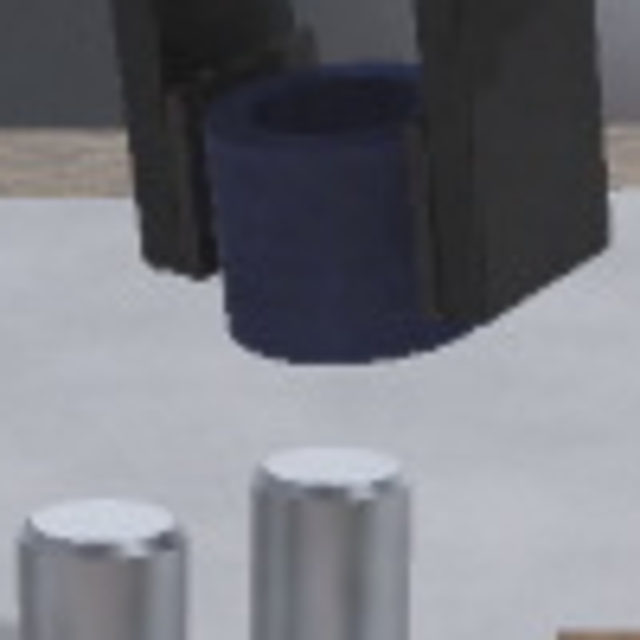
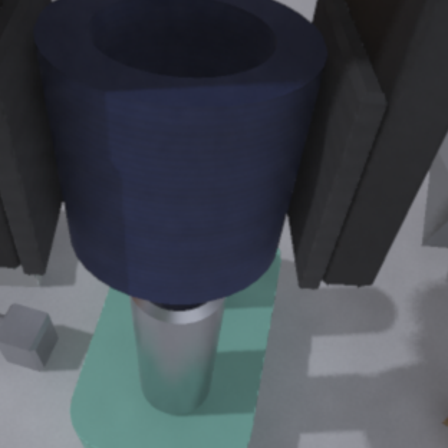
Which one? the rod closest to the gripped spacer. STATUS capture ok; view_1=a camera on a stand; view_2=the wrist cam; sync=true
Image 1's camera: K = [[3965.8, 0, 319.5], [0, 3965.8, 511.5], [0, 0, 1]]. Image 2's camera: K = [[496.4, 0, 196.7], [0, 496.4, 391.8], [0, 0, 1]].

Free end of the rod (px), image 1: (331, 465)
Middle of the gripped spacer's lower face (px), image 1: (361, 316)
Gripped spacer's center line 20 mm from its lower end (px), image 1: (340, 112)
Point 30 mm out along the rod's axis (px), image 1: (335, 150)
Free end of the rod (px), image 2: (178, 275)
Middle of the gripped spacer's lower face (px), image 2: (175, 229)
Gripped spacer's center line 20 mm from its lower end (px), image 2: (182, 41)
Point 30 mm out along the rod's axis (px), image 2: (183, 77)
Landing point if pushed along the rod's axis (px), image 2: (174, 296)
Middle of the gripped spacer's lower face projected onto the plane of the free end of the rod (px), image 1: (359, 458)
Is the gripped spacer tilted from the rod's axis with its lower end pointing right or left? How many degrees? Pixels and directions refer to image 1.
Right, 6°
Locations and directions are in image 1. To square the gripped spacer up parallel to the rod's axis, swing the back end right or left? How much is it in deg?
Right, 6°
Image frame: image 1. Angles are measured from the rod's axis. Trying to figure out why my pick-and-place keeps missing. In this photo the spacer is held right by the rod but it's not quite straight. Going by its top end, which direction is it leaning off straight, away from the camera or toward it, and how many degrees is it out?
Toward the camera, 7°
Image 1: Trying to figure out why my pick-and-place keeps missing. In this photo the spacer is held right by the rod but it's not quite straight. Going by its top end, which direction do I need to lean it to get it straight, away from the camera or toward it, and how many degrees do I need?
Away from the camera, 7°
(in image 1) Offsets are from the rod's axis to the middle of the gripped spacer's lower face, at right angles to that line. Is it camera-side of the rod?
No.
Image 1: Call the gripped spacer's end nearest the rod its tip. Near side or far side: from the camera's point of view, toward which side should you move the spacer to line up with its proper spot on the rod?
Near side
